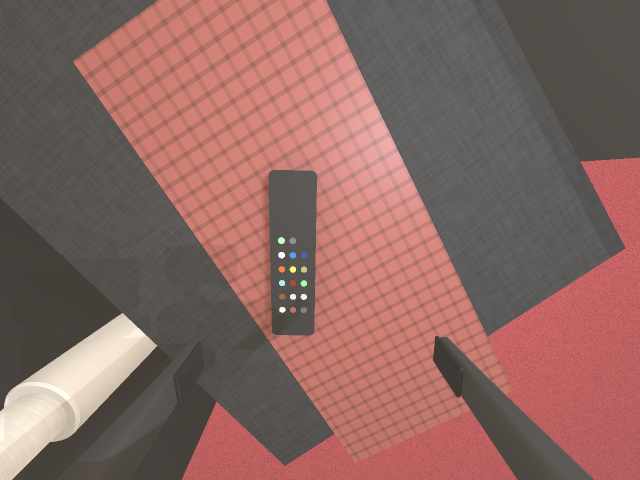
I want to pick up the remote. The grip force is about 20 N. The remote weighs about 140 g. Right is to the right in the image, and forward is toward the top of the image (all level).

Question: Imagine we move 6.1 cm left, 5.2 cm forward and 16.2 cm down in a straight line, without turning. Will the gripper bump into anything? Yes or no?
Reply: No
